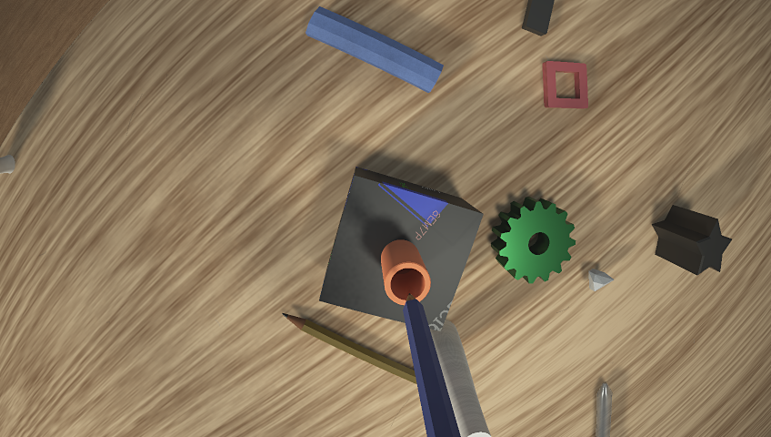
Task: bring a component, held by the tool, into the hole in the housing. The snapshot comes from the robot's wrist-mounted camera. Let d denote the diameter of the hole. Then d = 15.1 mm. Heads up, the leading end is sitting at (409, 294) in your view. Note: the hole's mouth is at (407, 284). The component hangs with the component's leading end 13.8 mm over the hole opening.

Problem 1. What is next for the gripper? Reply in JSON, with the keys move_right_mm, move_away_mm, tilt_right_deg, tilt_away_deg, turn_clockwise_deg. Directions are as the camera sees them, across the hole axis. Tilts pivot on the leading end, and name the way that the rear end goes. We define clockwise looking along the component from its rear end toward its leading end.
{"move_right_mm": 0.4, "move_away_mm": 1.3, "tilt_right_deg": 1, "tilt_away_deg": -3, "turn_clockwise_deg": 0}
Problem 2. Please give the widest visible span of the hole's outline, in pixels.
35 px
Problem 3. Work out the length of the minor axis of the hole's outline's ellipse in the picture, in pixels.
32 px
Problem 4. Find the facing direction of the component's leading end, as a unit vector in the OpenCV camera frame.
[-0.05, -0.26, 0.96]
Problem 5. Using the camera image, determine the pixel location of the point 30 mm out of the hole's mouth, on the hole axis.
(416, 313)
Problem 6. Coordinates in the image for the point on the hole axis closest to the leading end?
(411, 296)
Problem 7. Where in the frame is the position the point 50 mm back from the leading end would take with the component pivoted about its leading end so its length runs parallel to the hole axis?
(427, 358)
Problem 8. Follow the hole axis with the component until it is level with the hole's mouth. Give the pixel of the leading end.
(406, 281)
